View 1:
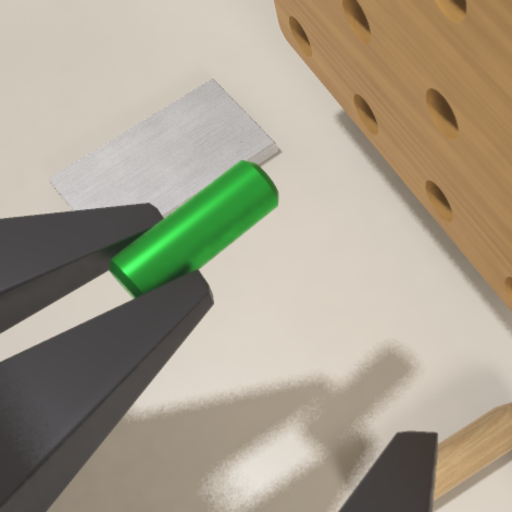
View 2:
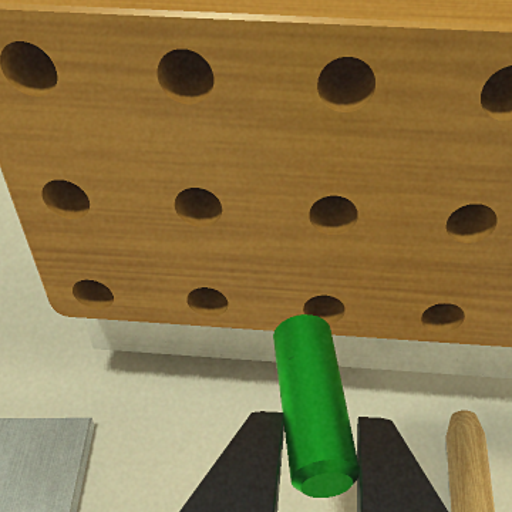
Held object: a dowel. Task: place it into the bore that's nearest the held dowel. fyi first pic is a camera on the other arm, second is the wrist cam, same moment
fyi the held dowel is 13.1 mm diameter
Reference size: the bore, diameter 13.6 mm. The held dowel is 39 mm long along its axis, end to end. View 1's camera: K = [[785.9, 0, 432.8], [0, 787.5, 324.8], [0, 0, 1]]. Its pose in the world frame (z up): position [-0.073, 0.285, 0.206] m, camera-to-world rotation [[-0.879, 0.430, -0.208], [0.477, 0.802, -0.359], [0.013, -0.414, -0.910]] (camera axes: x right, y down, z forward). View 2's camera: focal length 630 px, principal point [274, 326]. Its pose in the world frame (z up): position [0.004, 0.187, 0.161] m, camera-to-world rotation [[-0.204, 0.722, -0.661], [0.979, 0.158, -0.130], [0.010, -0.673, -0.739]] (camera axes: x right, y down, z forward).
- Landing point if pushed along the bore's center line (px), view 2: [310, 207]
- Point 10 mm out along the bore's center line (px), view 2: [332, 238]
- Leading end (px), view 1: [264, 179]
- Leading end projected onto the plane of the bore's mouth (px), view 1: [426, 90]
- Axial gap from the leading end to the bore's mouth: 45.4 mm

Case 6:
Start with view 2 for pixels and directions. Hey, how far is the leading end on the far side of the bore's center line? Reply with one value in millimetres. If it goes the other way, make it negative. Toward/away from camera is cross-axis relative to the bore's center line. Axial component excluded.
-2.6

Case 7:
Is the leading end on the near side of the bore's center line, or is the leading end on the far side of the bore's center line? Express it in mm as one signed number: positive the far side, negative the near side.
-2.6
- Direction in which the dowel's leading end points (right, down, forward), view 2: [-0.09, -0.74, 0.66]

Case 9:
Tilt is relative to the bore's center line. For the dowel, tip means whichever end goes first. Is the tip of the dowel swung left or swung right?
It's swung left.
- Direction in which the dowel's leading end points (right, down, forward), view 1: [0.70, -0.65, 0.30]
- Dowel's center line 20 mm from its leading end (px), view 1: [195, 233]
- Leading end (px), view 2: [301, 329]
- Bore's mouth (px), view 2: [333, 215]
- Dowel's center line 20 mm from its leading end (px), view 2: [313, 401]
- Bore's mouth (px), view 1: [441, 114]
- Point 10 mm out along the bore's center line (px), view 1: [408, 133]

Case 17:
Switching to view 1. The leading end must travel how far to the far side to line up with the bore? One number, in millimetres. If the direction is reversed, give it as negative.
-1.7

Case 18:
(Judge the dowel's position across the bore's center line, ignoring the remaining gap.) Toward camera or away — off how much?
1.7 mm away from the camera.
